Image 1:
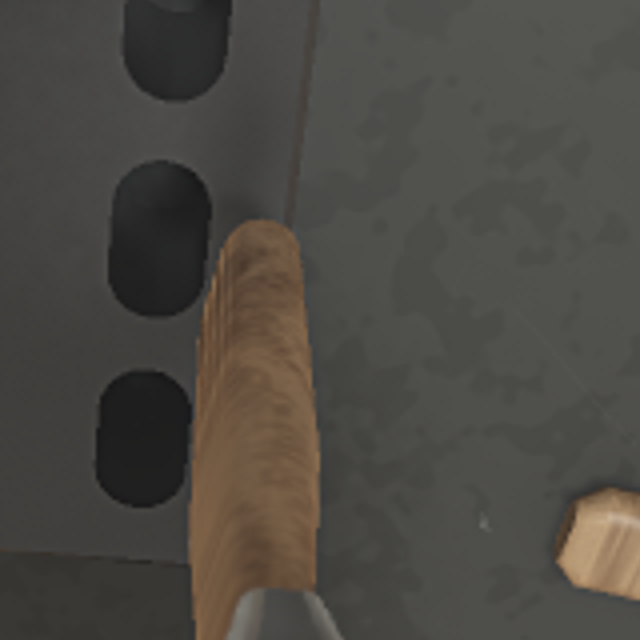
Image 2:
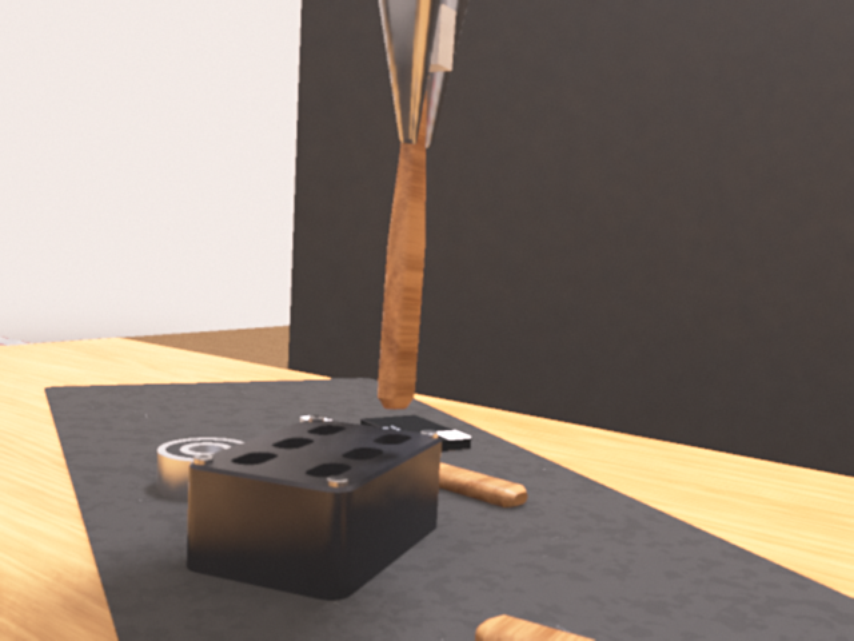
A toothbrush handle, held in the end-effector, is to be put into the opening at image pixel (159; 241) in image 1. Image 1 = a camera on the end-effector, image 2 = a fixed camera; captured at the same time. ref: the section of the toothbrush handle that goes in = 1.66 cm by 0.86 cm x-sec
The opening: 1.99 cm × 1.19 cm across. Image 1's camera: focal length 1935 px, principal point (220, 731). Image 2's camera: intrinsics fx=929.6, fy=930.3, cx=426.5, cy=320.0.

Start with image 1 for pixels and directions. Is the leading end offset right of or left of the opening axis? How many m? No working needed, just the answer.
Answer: right, 0.0105 m
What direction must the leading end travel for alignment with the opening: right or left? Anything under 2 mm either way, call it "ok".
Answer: left
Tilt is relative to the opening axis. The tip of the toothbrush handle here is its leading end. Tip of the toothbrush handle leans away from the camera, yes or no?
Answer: Yes
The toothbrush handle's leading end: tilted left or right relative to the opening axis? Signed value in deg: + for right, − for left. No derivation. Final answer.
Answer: 1
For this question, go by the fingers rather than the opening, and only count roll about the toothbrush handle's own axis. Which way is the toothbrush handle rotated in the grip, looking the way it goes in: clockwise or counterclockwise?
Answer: clockwise
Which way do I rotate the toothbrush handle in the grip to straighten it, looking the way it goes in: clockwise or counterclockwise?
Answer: counterclockwise
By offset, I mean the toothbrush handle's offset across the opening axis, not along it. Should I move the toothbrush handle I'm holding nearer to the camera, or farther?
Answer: I should move it farther.
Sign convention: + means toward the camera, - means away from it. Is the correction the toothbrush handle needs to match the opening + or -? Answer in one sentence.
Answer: The correction is -.
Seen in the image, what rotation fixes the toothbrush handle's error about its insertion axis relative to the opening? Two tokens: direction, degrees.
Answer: anticlockwise 12
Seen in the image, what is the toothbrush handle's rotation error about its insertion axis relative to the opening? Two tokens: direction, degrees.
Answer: clockwise 12
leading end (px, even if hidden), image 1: (249, 281)
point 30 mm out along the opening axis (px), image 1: (151, 350)
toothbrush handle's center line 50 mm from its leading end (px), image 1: (252, 455)
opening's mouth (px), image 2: (363, 453)
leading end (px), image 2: (395, 408)
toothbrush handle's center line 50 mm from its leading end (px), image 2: (404, 270)
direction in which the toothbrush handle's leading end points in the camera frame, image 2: [-0.07, 1.00, 0.00]
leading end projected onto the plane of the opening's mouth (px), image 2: (392, 455)
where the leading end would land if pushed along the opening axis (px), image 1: (247, 221)
